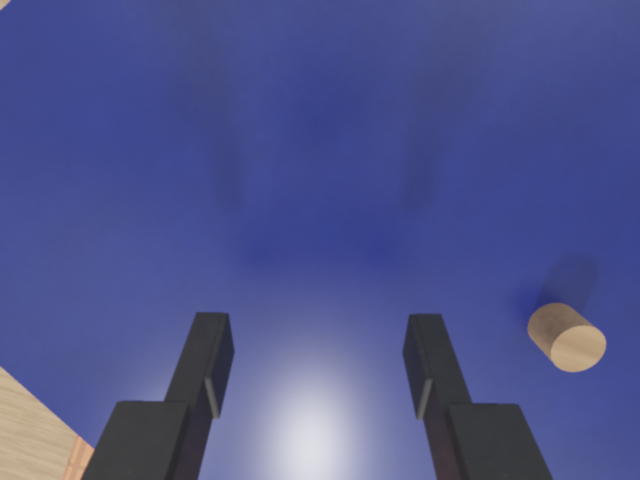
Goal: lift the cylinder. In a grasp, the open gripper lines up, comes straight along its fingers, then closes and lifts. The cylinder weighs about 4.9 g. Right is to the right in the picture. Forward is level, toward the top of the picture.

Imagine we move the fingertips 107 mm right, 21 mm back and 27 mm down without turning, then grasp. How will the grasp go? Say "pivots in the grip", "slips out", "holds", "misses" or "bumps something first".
holds

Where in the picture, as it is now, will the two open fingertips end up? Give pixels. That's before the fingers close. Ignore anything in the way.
[488, 340] and [630, 341]

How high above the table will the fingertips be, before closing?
12 mm
